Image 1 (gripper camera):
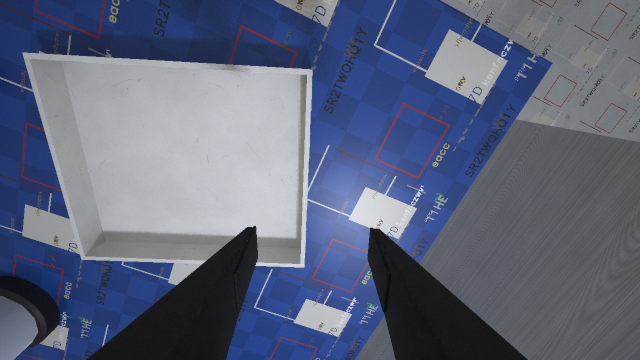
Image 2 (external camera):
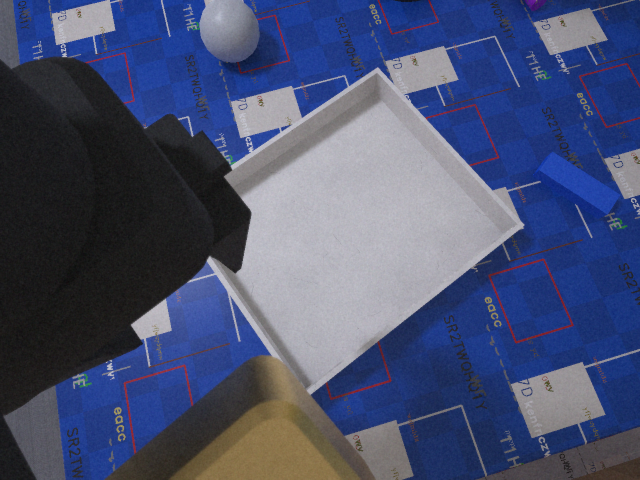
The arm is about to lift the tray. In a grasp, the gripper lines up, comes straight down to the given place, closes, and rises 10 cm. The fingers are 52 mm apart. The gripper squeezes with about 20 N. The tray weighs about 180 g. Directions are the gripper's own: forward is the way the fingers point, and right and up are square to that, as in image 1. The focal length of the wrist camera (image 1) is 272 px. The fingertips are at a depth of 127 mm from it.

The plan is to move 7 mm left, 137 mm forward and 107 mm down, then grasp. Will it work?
No
